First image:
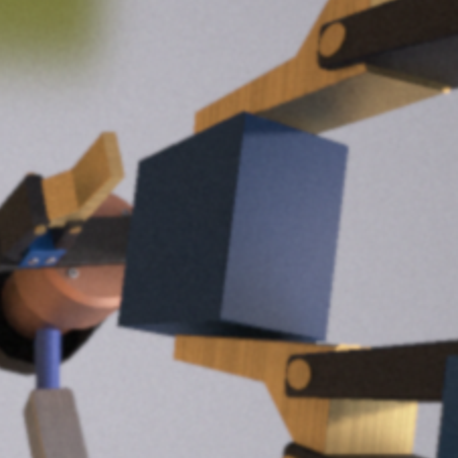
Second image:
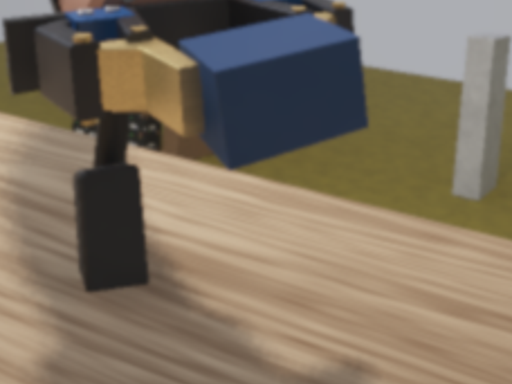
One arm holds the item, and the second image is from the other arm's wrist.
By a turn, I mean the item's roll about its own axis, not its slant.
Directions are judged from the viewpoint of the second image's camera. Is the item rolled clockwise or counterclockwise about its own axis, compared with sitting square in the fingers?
counterclockwise
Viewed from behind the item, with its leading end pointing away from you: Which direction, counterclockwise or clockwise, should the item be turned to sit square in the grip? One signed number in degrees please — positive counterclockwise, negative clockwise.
5.3
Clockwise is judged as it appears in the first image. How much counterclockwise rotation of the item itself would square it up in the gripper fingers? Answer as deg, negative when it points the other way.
5.3
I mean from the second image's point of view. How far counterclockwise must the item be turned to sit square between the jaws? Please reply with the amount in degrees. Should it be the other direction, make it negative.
-5.3
